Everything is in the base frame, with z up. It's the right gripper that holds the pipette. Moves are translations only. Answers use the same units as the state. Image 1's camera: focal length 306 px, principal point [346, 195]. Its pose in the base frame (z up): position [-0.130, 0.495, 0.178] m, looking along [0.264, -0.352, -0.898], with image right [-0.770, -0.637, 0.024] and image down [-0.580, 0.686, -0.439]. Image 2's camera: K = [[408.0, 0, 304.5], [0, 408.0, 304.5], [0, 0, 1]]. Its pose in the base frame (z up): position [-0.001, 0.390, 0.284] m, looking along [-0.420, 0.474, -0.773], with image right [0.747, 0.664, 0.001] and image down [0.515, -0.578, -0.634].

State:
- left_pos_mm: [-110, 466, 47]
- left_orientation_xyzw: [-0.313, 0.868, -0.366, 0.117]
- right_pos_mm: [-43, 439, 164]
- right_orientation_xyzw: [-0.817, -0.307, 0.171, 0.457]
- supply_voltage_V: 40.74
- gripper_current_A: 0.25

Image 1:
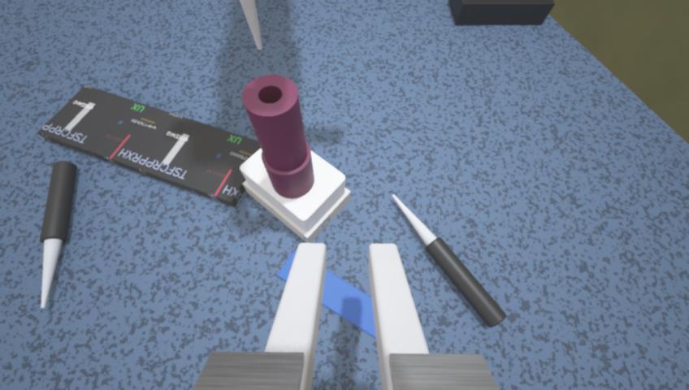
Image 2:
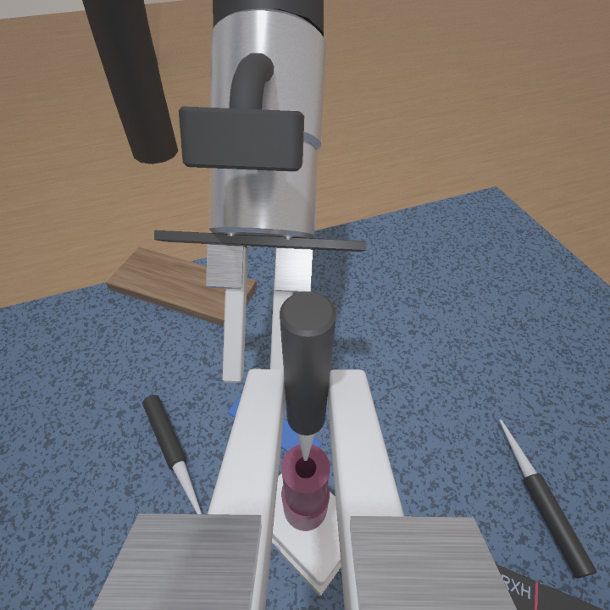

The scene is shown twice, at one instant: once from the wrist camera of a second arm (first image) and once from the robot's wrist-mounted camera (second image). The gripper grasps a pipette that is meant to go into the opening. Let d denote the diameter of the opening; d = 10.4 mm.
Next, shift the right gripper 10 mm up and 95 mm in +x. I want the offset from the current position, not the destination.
[95, 0, 10]

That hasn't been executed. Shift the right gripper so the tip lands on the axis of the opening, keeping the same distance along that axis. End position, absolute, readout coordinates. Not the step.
[-45, 441, 164]
